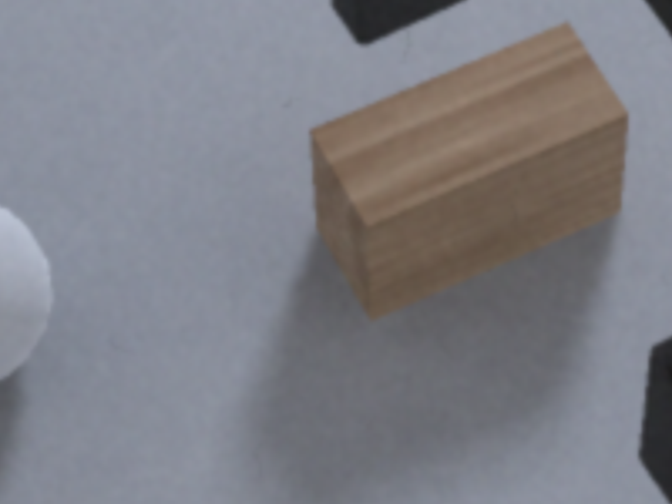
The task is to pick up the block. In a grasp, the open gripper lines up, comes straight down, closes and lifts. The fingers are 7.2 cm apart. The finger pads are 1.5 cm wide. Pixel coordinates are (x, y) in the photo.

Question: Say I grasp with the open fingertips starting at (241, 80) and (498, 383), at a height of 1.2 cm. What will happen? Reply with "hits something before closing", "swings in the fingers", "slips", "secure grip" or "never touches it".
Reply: secure grip
